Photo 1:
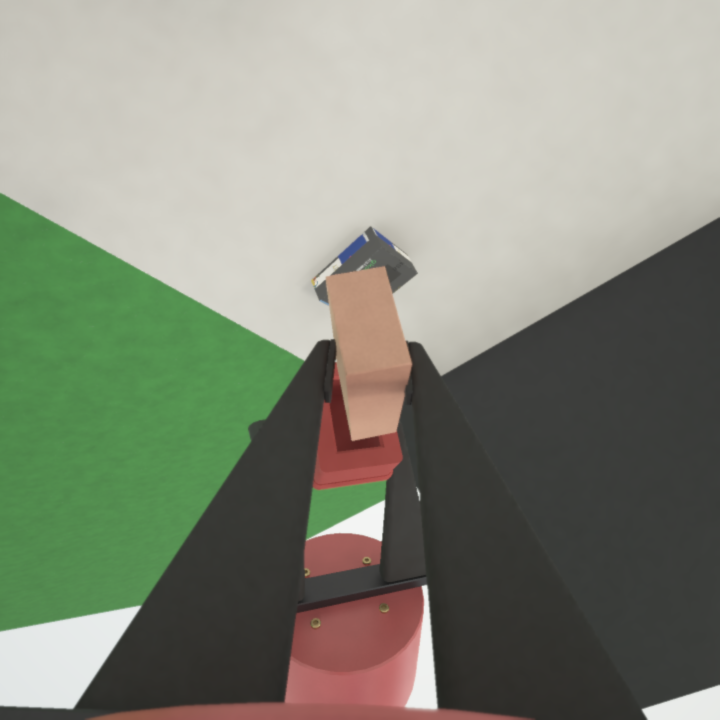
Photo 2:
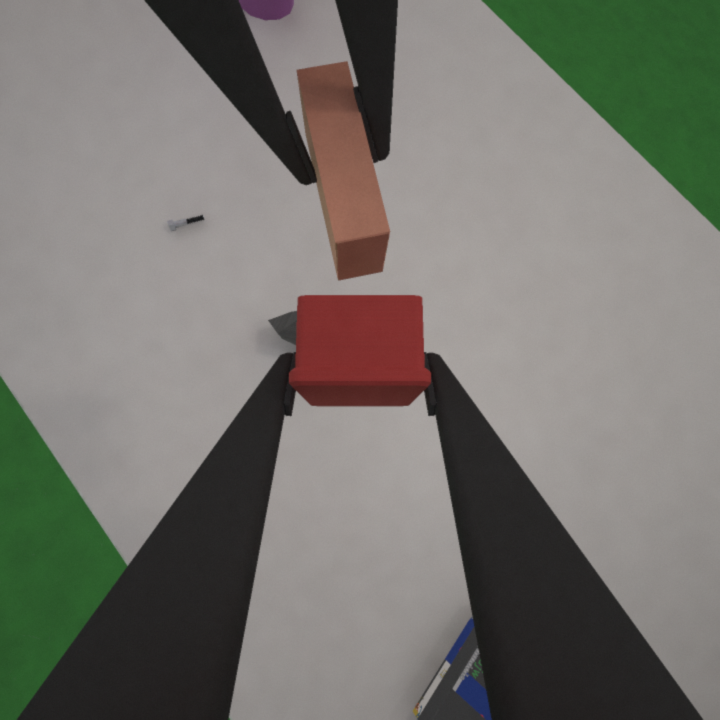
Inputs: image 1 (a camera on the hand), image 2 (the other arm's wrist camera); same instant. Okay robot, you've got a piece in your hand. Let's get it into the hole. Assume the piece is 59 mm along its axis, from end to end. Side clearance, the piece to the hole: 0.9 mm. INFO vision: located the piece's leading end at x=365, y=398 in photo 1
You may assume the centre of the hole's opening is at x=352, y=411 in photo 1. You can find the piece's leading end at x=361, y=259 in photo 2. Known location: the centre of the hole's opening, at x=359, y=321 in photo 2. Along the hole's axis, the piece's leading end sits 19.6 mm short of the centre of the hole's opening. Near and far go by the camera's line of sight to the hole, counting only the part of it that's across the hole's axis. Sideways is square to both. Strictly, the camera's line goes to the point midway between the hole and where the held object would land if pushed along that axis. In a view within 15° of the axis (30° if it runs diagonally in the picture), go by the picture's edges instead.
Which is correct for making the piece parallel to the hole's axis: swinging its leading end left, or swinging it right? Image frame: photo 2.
left
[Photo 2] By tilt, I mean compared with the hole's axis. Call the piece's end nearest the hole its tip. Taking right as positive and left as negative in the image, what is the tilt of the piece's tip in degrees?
12°
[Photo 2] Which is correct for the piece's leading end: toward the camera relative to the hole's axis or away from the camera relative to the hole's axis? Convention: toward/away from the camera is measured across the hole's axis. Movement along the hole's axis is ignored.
toward
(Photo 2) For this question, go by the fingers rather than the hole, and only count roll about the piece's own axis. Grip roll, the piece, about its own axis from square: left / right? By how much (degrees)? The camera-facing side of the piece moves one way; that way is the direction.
right, 13 degrees
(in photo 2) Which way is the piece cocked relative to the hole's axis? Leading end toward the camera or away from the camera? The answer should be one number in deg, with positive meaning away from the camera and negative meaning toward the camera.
+1
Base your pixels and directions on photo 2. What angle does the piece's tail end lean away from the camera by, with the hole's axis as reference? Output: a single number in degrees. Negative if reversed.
-1
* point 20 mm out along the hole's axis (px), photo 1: x=362, y=391
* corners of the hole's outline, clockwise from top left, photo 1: x=325, y=379, x=366, y=375, x=381, y=445, x=337, y=450
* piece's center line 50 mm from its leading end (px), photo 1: x=366, y=334
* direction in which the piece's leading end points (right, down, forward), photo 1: [0.01, 0.43, 0.90]
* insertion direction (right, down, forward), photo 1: [-0.20, 0.47, 0.86]
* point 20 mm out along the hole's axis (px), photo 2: x=359, y=261
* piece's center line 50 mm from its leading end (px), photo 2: x=329, y=123
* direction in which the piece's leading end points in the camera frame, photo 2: [0.22, 0.96, -0.18]
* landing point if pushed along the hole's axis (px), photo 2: x=361, y=318
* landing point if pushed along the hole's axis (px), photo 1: x=355, y=417
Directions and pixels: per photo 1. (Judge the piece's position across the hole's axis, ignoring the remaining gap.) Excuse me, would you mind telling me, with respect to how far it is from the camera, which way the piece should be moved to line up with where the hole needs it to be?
Farther from the camera
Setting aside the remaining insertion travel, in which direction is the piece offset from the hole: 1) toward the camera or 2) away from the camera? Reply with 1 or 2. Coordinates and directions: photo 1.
1
